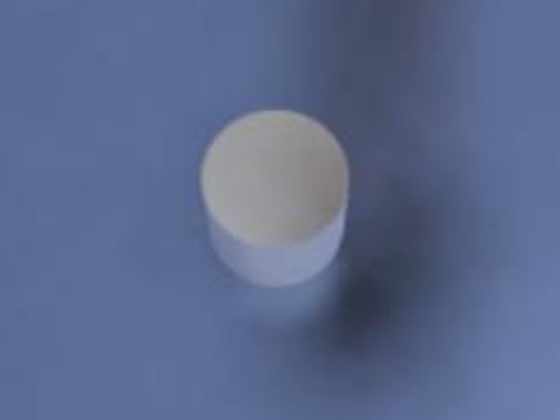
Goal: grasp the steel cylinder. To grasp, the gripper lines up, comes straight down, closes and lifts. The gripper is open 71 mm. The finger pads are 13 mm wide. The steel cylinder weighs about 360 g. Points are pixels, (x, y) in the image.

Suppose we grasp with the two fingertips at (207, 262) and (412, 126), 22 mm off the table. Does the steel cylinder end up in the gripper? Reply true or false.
true
